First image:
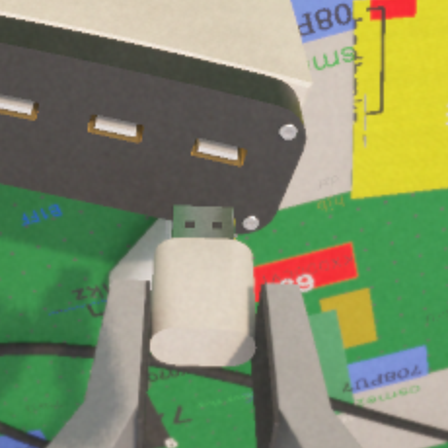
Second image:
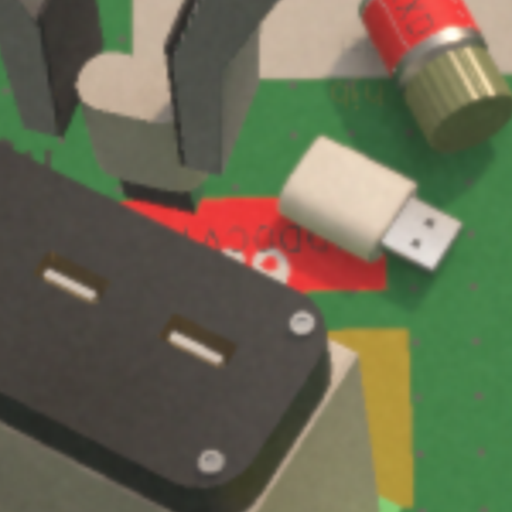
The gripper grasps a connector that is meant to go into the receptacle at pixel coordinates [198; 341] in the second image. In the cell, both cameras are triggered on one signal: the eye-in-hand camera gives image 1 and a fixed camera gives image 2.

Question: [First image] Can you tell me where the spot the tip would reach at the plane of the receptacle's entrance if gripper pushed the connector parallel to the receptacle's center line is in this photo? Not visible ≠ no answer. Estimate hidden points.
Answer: [201, 124]

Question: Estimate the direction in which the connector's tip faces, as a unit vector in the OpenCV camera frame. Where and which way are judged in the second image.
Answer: [0.06, 0.55, 0.83]

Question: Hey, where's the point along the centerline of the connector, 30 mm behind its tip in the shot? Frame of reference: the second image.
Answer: [139, 100]

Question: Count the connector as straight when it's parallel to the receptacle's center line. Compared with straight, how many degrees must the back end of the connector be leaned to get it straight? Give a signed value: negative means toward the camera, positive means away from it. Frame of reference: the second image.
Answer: +2°

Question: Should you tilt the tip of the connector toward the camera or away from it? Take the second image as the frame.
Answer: toward

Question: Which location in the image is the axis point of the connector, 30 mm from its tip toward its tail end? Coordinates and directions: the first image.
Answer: [202, 330]

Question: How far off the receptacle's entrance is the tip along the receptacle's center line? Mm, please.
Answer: 32.6 mm

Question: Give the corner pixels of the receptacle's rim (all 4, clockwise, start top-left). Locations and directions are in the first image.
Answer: [196, 137], [248, 149], [241, 166], [190, 155]

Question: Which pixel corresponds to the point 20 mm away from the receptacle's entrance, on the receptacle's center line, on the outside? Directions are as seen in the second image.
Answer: [185, 281]

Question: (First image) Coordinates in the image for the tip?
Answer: [202, 214]

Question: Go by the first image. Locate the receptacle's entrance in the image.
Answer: [219, 152]

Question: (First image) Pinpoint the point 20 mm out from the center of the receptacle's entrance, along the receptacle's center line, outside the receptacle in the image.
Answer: [221, 205]

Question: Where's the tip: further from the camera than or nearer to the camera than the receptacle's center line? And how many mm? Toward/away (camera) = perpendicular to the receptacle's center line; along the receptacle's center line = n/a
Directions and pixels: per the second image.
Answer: further, 8.8 mm

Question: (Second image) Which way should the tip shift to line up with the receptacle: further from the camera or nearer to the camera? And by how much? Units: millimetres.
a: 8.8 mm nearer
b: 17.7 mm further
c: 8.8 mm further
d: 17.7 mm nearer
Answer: a

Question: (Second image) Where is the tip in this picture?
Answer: [164, 195]

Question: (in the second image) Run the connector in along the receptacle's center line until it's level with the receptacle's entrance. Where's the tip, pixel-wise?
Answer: [187, 295]

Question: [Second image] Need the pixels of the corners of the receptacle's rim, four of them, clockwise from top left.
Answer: [174, 312], [239, 345], [222, 370], [157, 337]

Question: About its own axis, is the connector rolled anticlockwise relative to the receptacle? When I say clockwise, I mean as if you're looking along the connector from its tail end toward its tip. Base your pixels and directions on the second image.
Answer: yes

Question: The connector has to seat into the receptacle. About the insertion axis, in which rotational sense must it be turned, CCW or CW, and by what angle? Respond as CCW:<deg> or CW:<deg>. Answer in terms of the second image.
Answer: CW:13

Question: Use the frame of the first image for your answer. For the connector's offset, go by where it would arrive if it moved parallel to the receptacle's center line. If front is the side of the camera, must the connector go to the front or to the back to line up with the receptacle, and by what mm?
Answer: To the back, 7.8 mm.

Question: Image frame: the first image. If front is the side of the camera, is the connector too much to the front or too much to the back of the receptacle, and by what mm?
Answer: Too much to the front, 7.8 mm.
